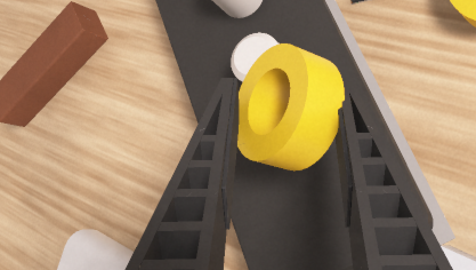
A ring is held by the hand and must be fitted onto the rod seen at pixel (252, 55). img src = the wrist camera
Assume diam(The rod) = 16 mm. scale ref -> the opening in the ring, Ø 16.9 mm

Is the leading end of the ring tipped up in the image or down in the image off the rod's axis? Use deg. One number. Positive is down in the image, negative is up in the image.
+4
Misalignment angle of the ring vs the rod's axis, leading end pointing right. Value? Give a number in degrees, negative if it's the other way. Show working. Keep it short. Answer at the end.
Leading end at (304, 113)
10 mm back along its center line: (274, 103)
If it were straight, that would be at (290, 102)
The difference has a component of 18.3 px left
At about 3.81 px/mm, that's 18.3 / 3.81 = 4.8 mm
Its tail end leans asin(4.8 / 10) = 29° that way, so its leading end points right
Answer: +29
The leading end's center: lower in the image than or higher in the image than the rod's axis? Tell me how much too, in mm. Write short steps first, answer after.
Leading end at (304, 113), rod at (252, 55)
Gap along the axis ≈ 10.1 mm
Pushed straight on, it lands at (318, 123)
Its miss has a component of 76.9 px down in the image
Scale that way ≈ 3.36 px/mm
Offset = 76.9 / 3.36 = 22.9 mm
Answer: 22.9 mm lower
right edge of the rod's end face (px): (270, 52)
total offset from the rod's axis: 30.6 mm
